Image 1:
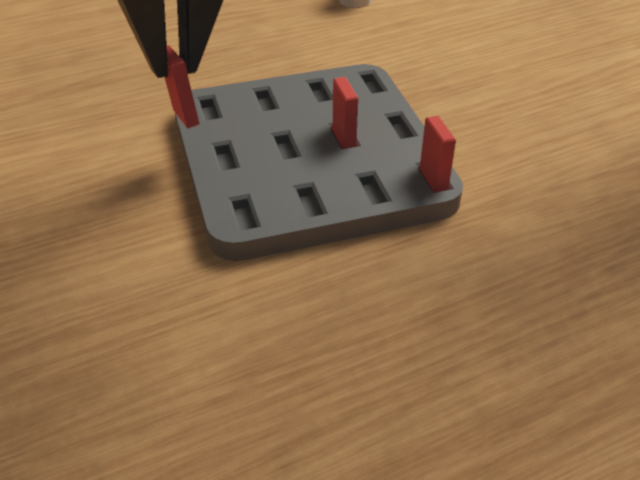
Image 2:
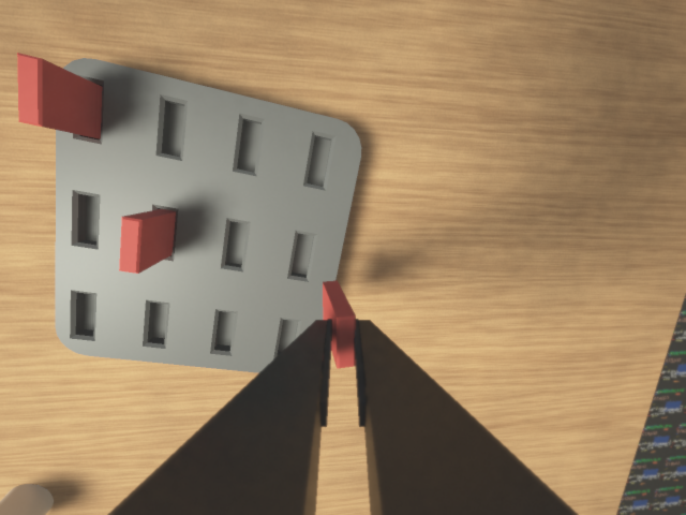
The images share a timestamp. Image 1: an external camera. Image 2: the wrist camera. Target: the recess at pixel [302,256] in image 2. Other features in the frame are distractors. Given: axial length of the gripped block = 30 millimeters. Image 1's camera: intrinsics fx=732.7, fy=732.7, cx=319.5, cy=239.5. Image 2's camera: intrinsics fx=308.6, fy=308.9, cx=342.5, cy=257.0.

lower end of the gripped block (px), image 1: (186, 118)
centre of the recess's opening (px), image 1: (225, 155)
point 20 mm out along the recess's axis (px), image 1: (220, 116)
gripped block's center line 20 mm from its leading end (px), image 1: (176, 77)
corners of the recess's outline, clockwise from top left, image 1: (213, 144), (228, 141), (237, 166), (221, 169)
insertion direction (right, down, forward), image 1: [0.00, 0.73, 0.69]
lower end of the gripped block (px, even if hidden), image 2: (329, 301)
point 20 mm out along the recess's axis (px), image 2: (302, 269)
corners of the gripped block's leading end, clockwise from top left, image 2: (323, 282), (335, 281), (335, 319), (324, 320)
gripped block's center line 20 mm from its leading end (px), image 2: (339, 326)
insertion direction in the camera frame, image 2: [-0.13, -0.24, 0.96]
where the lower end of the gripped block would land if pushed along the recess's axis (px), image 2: (327, 289)
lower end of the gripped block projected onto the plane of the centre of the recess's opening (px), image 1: (190, 143)

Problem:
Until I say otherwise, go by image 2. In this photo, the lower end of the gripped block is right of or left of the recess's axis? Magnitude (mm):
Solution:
8.6 mm right

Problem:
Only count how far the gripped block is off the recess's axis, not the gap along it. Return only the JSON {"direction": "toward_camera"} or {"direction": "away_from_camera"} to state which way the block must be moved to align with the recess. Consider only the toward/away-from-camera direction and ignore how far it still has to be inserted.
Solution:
{"direction": "toward_camera"}

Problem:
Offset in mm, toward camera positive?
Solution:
-16.2 mm

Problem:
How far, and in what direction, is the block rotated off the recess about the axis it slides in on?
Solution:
12 degrees counterclockwise

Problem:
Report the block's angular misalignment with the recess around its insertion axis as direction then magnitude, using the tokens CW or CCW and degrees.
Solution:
CCW 12

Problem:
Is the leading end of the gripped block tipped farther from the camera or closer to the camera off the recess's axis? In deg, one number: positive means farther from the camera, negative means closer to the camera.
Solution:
-4

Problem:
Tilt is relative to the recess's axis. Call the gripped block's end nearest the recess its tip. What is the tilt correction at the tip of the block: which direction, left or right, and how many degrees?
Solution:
Right, 4°

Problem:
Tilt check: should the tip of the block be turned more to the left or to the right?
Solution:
right
